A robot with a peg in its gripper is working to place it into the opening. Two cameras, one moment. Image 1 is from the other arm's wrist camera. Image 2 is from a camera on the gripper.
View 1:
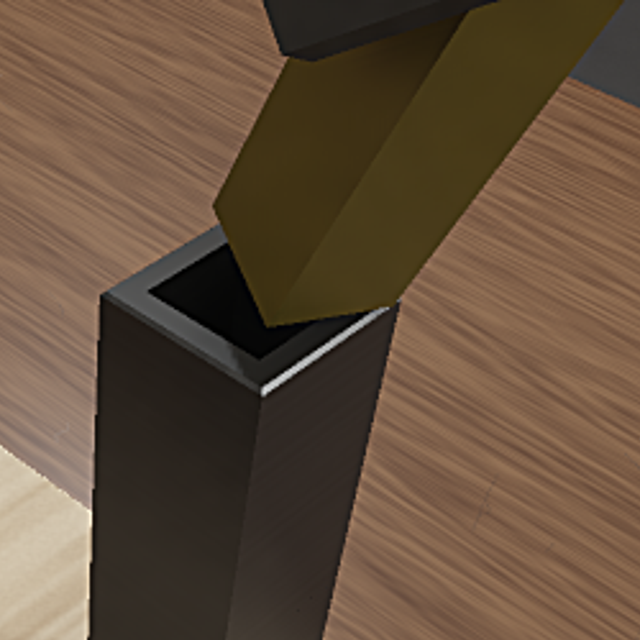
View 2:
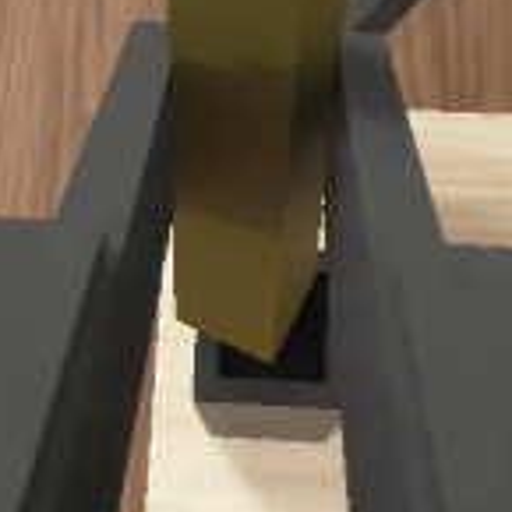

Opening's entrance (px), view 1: [251, 293]
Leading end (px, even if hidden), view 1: [299, 260]
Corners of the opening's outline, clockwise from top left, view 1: [145, 291], [243, 232], [356, 294], [259, 360]
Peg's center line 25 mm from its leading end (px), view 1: [434, 46]
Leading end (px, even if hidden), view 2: [245, 300]
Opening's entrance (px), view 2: [273, 323]
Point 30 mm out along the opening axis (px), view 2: [276, 283]
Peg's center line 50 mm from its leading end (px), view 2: [258, 36]
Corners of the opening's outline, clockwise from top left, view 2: [222, 266], [328, 271], [326, 383], [216, 376]
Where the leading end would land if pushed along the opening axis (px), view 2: [245, 303]
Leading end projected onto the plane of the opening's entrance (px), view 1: [295, 287]

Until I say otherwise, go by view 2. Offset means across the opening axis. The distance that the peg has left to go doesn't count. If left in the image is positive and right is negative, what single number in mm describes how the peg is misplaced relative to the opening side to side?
+3 mm

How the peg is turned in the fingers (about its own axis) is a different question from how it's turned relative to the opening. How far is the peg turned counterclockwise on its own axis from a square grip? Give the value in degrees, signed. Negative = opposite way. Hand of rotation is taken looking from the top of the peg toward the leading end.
-22

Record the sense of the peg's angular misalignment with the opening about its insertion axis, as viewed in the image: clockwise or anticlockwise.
clockwise

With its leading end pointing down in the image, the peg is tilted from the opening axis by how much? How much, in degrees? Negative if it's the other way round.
+21

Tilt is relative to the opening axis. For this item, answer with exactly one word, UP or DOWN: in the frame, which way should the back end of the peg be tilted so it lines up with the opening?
DOWN

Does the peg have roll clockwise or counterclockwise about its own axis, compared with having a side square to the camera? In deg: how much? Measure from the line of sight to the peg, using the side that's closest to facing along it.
Clockwise, 22°

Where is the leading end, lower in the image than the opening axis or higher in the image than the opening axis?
Higher

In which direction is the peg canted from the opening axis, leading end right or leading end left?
Left
